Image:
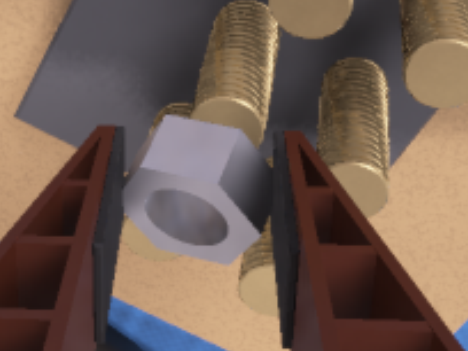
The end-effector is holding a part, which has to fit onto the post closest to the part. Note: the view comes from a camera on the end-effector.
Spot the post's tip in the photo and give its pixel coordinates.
[226, 129]
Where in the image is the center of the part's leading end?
[209, 163]
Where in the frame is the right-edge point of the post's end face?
[263, 137]
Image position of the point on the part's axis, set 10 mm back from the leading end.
[186, 217]
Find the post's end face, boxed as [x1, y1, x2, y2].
[188, 97, 263, 160]
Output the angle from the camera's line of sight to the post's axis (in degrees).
35
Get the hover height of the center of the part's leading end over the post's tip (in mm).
7.5
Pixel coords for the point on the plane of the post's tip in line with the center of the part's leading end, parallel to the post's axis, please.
[216, 135]
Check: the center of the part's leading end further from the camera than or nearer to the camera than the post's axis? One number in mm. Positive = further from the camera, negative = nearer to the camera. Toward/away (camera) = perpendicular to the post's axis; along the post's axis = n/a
1.3
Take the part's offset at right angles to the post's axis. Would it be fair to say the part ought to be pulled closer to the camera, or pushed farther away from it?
pulled
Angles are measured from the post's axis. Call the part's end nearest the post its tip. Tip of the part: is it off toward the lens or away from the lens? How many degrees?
Toward the lens, 17°
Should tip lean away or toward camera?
away
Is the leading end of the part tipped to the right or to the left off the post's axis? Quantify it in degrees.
9 deg right
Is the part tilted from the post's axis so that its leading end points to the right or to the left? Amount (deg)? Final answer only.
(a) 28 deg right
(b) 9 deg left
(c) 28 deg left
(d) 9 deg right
d
